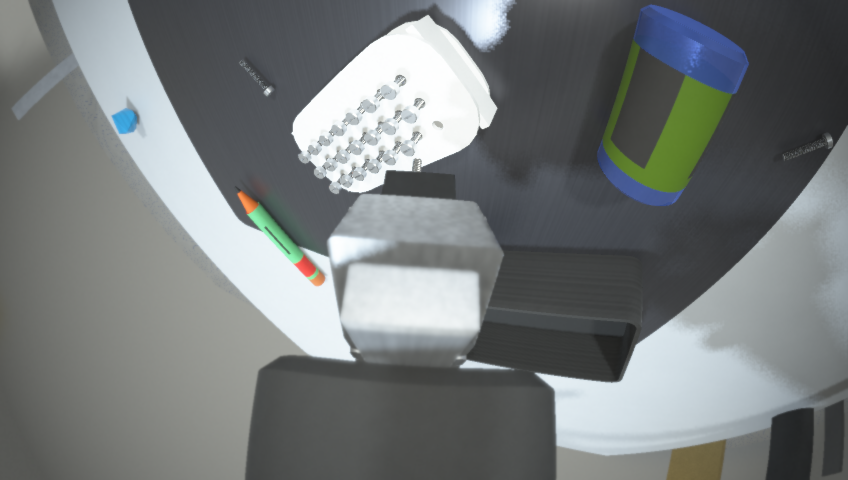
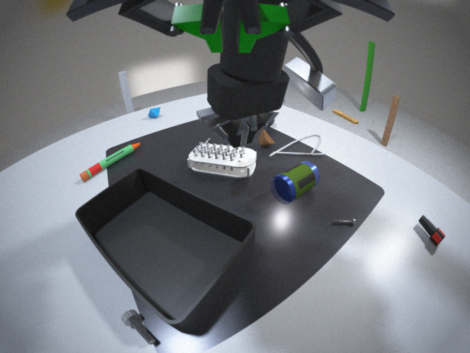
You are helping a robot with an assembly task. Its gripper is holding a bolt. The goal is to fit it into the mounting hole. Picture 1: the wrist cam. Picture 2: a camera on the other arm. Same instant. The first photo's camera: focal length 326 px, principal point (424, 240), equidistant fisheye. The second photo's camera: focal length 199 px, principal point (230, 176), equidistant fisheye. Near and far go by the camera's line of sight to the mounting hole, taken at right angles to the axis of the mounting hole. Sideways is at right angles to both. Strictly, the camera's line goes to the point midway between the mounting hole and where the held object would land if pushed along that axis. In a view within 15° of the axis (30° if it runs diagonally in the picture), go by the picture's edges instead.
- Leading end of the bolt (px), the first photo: (417, 160)
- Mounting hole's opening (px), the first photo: (437, 125)
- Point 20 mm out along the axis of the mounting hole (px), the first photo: (415, 159)
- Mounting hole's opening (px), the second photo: (239, 161)
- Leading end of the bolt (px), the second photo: (237, 149)
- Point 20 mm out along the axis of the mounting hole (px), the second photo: (238, 147)
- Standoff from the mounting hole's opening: 18 mm
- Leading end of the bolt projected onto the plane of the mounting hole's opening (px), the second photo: (237, 161)
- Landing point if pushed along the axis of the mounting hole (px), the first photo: (436, 130)
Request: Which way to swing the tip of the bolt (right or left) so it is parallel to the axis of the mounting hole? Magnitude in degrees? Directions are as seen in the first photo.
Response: 19 degrees right
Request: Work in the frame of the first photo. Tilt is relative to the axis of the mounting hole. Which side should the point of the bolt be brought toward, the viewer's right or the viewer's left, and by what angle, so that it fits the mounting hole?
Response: The viewer's right, 19°
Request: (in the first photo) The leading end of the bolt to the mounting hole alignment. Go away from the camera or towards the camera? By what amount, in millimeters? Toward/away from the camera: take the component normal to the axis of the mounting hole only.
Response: 2 mm towards
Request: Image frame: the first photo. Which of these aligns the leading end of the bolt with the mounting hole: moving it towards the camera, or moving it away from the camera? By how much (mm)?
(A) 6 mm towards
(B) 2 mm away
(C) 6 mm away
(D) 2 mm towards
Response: D
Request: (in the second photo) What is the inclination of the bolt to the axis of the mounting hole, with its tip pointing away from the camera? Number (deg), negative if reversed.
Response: +18
